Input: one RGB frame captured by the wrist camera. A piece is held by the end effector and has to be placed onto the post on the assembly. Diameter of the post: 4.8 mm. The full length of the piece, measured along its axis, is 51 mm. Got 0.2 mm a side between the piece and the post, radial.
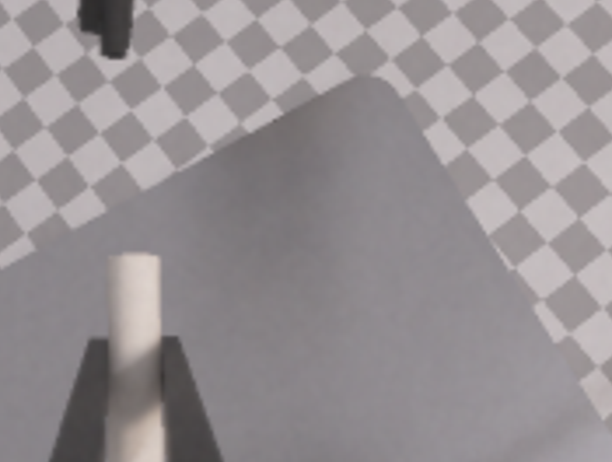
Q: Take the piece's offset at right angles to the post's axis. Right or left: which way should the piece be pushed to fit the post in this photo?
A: It should be pushed to the left.
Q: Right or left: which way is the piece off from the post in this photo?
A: It's off to the right.
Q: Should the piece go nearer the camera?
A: Yes
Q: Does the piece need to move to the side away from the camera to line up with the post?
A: No
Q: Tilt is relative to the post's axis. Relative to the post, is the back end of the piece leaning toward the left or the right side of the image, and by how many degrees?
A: Toward the right side, 3 degrees
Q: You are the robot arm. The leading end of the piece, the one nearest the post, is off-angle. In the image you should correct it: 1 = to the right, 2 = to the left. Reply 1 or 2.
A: 1
